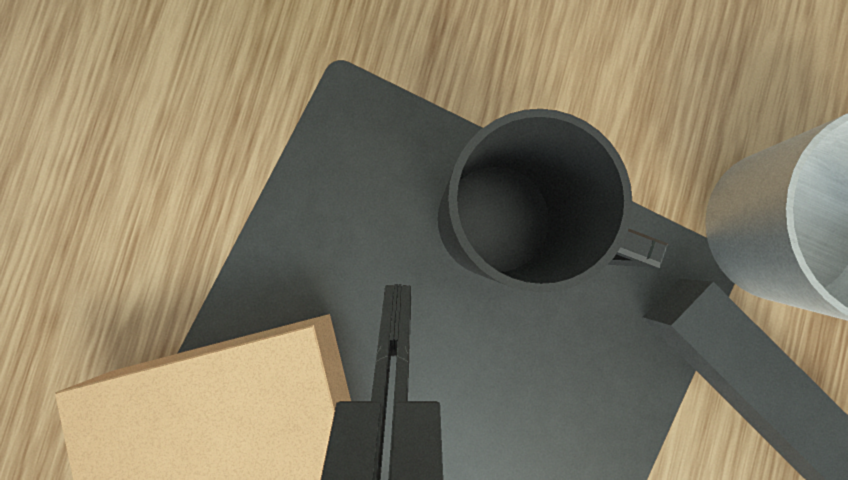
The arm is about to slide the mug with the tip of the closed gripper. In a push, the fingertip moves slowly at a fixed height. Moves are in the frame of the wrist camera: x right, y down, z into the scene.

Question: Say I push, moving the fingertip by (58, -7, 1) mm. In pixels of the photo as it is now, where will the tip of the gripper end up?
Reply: (521, 277)

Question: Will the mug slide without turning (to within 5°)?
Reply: No

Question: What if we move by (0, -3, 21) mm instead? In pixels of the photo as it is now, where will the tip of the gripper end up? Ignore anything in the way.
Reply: (401, 280)

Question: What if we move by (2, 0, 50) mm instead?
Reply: (407, 279)

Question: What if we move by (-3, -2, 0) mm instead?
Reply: (393, 289)

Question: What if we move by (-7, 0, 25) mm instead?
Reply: (390, 285)

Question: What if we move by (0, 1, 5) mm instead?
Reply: (399, 293)

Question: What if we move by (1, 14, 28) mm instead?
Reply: (403, 309)

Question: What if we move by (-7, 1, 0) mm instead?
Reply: (384, 293)
